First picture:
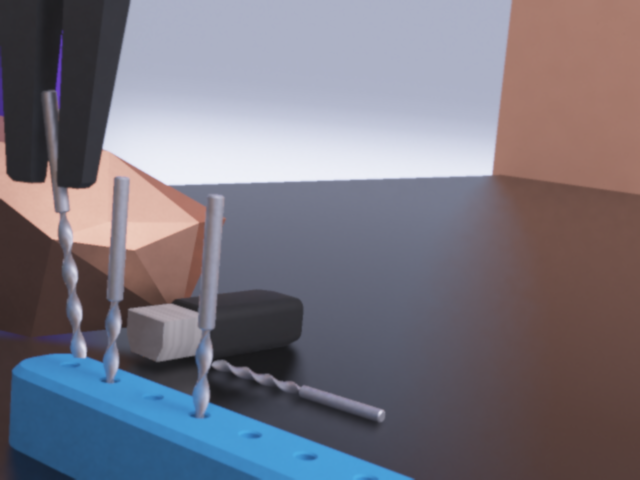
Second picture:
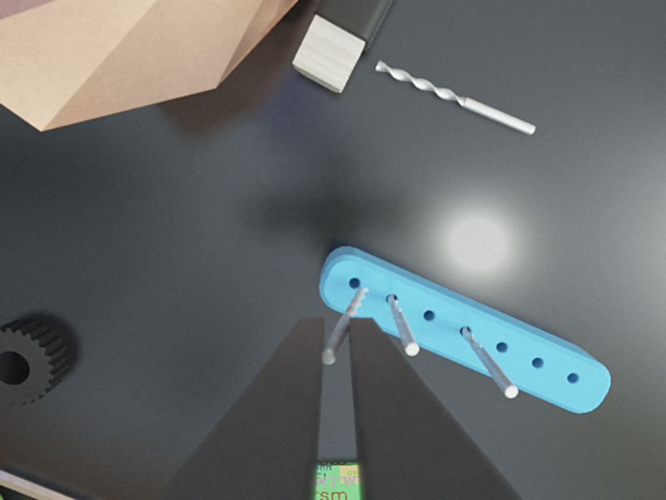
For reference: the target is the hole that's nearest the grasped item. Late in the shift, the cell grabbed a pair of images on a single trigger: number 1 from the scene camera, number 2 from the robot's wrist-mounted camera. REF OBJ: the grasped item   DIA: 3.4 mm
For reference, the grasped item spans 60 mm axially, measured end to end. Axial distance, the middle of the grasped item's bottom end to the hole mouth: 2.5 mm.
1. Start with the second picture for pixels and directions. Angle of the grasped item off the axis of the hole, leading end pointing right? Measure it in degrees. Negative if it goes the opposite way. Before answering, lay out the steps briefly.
Leading end at (363,289)
50 mm back along its center line: (335,341)
If it were straight, that would be at (375,344)
The difference has a component of 40.0 px left
At about 4.25 px/mm, that's 40.0 / 4.25 = 9.4 mm
Its rear end leans asin(9.4 / 50) = 11° that way, so its leading end points right
Answer: +11
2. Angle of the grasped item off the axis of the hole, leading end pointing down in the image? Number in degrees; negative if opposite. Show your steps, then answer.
Leading end at (363,289)
50 mm back along its center line: (335,341)
If it were straight, that would be at (375,344)
The difference has a component of 1.4 px up in the image
At about 4.04 px/mm, that's 1.4 / 4.04 = 0.3 mm
Its rear end leans asin(0.3 / 50) = 0° that way
Answer: 0
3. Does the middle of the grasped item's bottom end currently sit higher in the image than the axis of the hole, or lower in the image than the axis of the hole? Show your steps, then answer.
Leading end at (363,289), hole at (354,283)
Gap along the axis ≈ 2.5 mm
Pushed straight in, it lands at (363,287)
Its miss has a component of 3.9 px down in the image
Scale that way ≈ 2.85 px/mm
Offset = 3.9 / 2.85 = 1.4 mm
Answer: lower
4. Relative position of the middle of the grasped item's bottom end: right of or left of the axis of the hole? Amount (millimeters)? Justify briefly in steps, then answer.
Leading end at (363,289), hole at (354,283)
Gap along the axis ≈ 2.5 mm
Pushed straight in, it lands at (363,287)
Its miss has a component of 8.8 px right
Scale that way ≈ 2.94 px/mm
Offset = 8.8 / 2.94 = 3.0 mm
Answer: right, 3.0 mm
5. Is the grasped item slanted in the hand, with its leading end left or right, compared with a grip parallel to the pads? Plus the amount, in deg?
right, 11 degrees
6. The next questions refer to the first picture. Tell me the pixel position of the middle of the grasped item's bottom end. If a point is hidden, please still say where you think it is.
(79,357)
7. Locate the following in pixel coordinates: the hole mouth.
(70,364)
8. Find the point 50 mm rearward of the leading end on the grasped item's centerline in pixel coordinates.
(53,134)
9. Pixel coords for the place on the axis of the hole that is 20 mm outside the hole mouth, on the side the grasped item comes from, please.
(74,278)
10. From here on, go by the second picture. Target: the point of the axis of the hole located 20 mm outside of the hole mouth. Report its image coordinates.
(356,299)
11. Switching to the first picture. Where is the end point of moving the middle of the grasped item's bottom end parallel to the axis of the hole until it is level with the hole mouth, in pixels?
(78,368)
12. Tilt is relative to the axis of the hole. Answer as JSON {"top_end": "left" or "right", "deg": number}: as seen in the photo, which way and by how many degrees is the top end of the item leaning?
{"top_end": "left", "deg": 9}
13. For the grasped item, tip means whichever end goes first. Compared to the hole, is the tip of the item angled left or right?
Right.
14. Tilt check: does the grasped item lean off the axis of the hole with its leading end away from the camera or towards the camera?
towards
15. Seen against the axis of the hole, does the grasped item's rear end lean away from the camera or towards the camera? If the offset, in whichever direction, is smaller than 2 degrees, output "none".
away
